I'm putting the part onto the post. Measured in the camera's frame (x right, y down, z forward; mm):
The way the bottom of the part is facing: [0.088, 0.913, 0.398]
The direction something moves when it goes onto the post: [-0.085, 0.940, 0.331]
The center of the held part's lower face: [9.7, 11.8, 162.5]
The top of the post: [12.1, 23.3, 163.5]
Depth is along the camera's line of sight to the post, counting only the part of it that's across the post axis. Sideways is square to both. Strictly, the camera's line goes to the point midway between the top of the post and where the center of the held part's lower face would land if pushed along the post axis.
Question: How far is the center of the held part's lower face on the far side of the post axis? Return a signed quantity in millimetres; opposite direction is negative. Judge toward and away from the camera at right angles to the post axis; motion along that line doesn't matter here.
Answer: 2.5
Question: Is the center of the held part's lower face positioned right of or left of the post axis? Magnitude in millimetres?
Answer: Left, 3.7 mm
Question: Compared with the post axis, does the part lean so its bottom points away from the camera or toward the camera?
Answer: Away
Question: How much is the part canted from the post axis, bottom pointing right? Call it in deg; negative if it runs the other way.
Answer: 9
